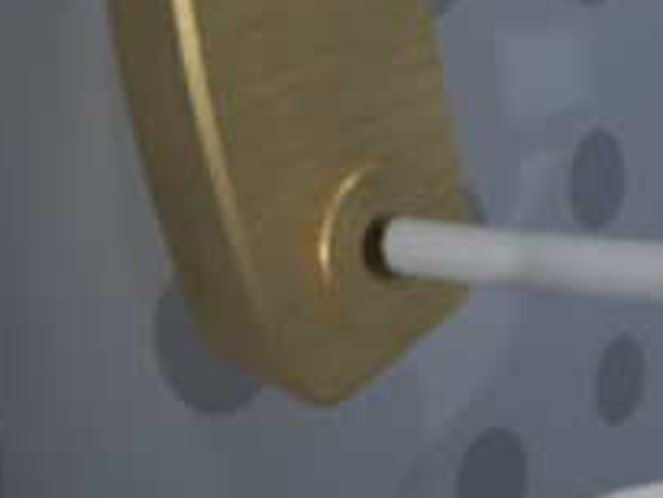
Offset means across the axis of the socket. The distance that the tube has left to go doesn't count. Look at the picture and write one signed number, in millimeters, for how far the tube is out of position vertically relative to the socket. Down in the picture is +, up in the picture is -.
-0.9 mm
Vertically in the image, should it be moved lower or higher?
Lower
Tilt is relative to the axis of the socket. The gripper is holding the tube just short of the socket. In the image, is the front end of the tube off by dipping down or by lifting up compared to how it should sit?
down
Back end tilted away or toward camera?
away
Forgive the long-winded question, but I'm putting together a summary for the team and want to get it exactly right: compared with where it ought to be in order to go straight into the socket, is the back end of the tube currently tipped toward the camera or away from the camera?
Away
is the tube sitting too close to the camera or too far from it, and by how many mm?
too far from the camera, 0.9 mm
